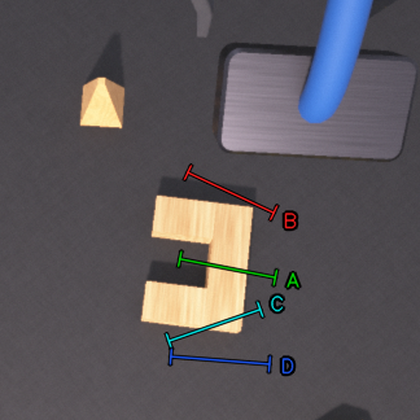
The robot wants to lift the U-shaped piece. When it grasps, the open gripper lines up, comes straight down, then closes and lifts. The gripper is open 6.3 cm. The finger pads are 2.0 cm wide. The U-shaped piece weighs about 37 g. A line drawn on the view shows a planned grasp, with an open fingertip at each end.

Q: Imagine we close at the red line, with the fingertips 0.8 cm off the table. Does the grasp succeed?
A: No
